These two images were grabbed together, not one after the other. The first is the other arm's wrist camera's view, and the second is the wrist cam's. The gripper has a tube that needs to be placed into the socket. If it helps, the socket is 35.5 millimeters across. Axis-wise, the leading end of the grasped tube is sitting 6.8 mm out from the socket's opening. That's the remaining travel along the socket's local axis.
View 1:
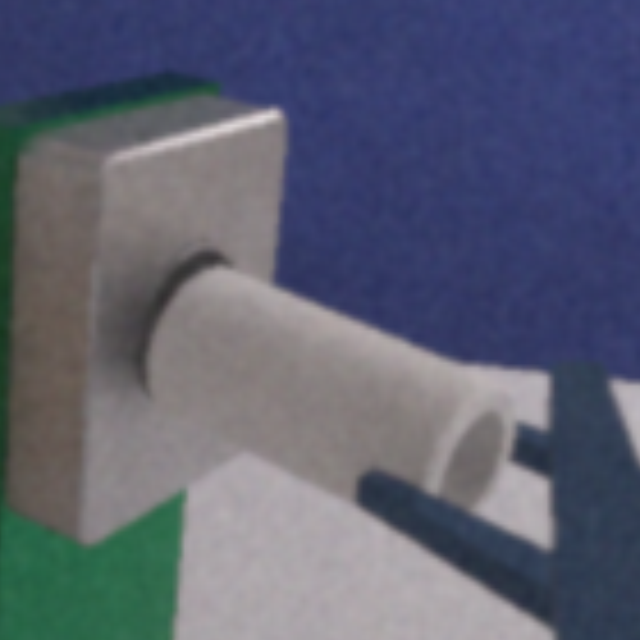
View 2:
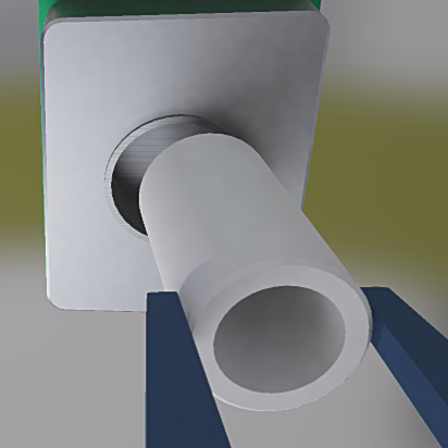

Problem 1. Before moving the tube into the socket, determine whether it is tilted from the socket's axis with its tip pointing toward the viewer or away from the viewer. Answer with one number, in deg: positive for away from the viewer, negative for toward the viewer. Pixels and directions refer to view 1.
4

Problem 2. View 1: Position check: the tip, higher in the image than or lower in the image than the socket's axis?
lower

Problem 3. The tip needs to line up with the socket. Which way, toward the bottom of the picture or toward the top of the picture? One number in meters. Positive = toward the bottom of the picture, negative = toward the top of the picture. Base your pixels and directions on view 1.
-0.0031

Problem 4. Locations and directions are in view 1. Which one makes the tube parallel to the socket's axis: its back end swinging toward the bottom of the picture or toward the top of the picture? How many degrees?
up, 5 degrees

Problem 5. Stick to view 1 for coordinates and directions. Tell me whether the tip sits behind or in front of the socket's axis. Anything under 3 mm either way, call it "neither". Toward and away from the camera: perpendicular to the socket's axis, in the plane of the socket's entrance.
in front
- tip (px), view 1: (200, 341)
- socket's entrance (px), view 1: (193, 323)
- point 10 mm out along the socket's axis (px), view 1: (229, 336)
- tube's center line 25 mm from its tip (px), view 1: (289, 382)
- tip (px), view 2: (204, 194)
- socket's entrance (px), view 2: (176, 184)
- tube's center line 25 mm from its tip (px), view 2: (225, 236)
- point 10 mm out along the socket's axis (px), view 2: (179, 200)
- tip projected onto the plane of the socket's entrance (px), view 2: (201, 184)
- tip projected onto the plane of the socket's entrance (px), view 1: (175, 332)

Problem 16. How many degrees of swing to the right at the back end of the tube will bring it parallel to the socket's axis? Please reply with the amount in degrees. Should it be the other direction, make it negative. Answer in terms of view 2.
-6

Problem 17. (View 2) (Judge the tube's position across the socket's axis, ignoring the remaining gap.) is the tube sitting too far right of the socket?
yes

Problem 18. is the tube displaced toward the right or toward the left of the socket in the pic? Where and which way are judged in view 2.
toward the right
